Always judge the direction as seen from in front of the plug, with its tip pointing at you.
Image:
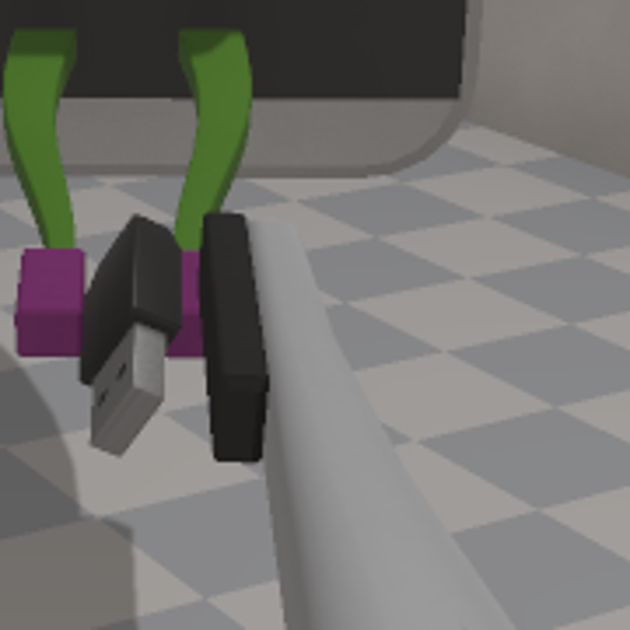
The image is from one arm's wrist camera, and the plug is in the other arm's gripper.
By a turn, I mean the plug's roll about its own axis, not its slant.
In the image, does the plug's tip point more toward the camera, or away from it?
toward
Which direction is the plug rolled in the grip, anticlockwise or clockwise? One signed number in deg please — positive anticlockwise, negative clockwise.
-27
